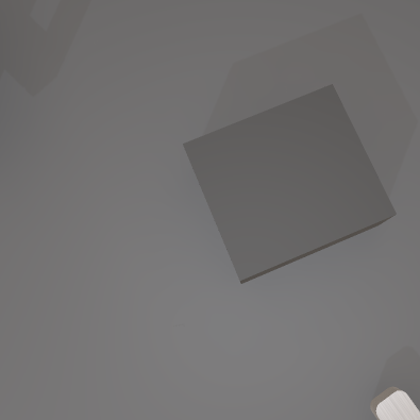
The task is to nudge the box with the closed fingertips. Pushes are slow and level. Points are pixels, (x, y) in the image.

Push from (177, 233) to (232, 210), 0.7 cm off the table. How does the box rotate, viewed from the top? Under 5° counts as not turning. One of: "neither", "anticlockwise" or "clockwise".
neither
